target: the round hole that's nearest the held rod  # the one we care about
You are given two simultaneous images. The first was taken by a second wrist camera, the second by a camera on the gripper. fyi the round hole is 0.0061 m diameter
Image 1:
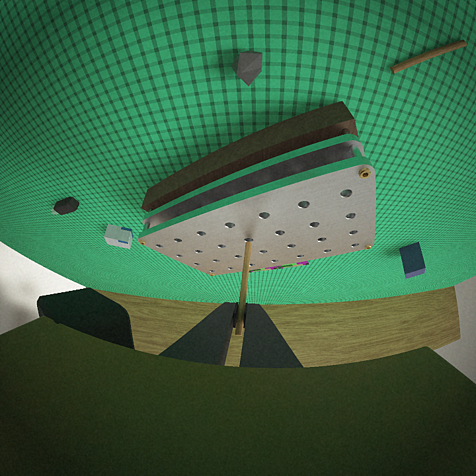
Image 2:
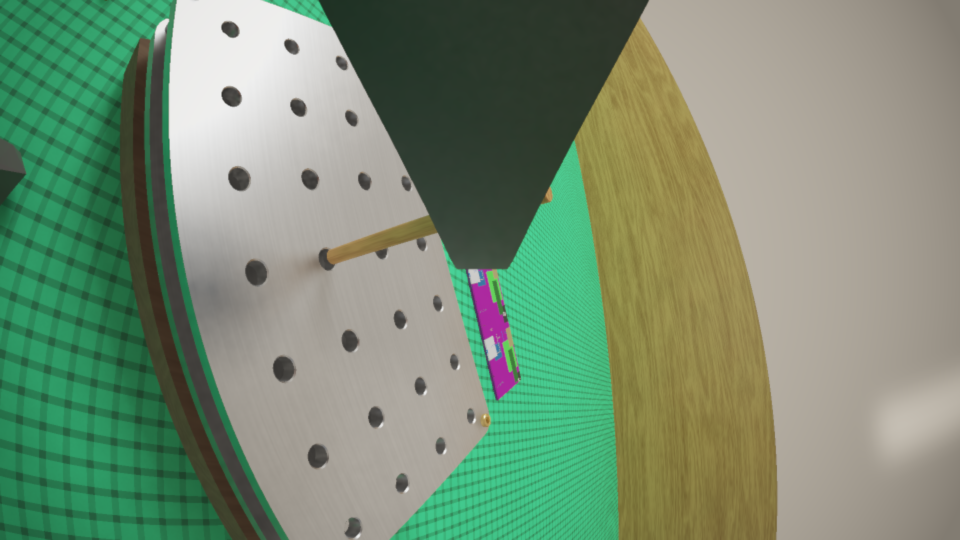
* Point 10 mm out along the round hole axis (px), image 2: (351, 250)

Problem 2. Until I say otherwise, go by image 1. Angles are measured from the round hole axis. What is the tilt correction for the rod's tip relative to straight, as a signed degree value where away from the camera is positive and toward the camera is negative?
-3°

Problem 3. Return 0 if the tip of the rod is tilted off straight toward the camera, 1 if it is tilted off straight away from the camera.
1
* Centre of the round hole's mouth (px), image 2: (328, 259)

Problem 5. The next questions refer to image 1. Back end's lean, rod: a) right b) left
b
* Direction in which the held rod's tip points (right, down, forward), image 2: [-0.84, 0.16, 0.51]

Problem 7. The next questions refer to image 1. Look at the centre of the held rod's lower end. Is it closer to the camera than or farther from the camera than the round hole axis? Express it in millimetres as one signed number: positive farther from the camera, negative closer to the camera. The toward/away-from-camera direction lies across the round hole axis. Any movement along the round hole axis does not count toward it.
-0.1
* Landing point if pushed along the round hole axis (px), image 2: (327, 258)
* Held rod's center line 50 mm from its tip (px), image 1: (240, 315)
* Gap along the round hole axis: 2.2 mm
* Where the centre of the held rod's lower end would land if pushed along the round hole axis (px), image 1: (248, 240)
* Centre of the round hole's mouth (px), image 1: (248, 240)
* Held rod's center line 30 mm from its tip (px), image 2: (411, 230)

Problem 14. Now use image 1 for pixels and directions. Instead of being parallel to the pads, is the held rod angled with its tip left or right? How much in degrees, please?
Right, 3°
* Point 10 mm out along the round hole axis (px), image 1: (248, 253)
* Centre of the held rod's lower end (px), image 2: (332, 256)
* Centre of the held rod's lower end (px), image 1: (248, 242)
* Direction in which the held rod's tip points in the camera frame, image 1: [0.12, -0.86, 0.49]
